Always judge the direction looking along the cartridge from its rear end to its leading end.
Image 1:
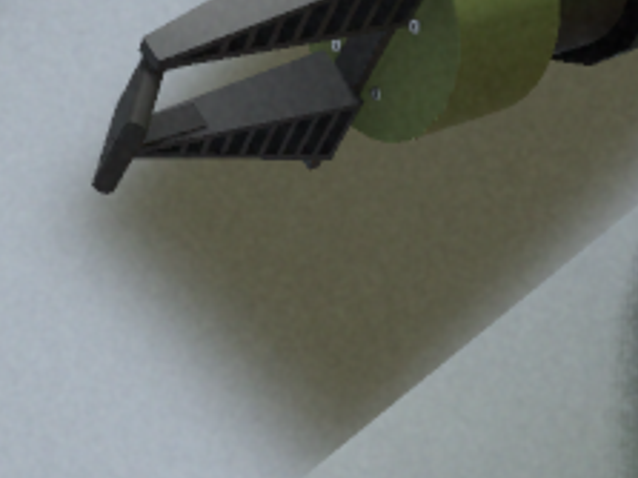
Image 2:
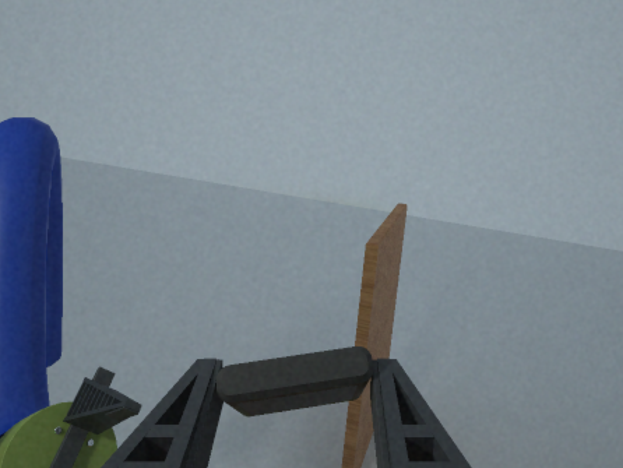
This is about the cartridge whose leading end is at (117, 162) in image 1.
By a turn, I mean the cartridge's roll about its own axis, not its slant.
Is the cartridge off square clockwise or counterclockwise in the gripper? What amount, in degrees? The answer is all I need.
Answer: 8° counterclockwise
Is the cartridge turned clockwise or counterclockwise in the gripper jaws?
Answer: counterclockwise
